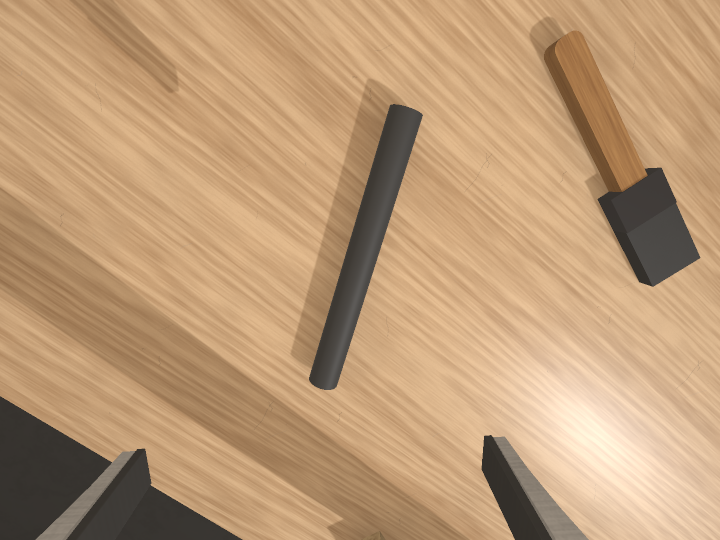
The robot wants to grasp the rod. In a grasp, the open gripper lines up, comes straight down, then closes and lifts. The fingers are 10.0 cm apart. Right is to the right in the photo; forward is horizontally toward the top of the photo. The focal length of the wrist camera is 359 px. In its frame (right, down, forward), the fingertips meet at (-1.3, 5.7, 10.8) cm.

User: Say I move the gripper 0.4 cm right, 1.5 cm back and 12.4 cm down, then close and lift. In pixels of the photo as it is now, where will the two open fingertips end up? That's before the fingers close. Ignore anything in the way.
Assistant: (261, 338) and (415, 333)

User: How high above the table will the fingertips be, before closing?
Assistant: 2.3 cm

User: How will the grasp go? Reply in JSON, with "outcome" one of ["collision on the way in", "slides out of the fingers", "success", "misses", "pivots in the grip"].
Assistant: {"outcome": "misses"}
